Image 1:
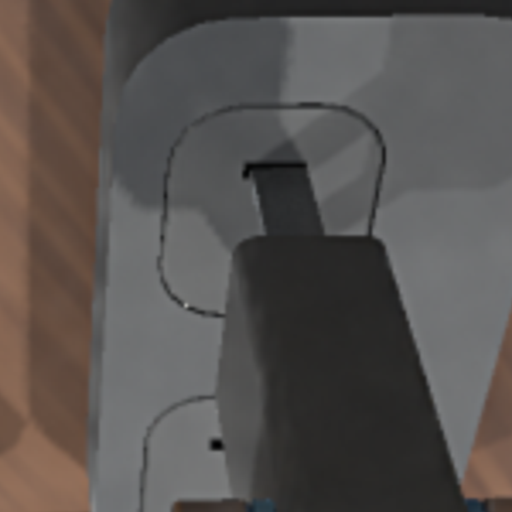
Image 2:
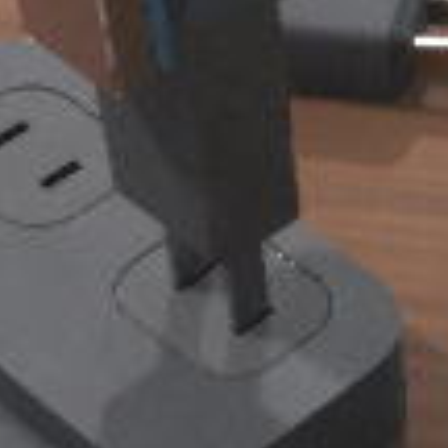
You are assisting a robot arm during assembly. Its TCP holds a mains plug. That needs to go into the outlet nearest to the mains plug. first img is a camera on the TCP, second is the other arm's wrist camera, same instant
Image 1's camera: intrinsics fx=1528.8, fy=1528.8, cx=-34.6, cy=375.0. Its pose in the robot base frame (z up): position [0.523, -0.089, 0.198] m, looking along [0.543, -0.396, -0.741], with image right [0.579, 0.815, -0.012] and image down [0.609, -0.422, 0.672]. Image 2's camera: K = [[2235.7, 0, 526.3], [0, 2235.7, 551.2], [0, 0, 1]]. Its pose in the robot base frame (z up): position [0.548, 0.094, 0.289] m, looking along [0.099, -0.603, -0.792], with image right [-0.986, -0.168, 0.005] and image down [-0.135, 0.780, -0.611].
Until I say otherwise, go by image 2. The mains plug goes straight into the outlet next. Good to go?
Yes. It's lined up and straight, so guide it straight in.
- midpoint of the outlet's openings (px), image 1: (268, 216)
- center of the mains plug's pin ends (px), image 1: (271, 217)
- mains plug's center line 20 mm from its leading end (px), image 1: (297, 329)
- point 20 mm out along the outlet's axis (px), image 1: (294, 328)
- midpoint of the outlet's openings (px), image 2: (223, 297)
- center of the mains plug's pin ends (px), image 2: (221, 297)
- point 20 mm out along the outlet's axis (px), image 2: (208, 195)
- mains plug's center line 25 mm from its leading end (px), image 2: (202, 168)
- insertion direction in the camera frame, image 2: [0.00, 0.61, 0.79]
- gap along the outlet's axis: 0 mm
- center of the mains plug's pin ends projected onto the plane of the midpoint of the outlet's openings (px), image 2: (221, 298)
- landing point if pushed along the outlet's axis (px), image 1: (271, 216)
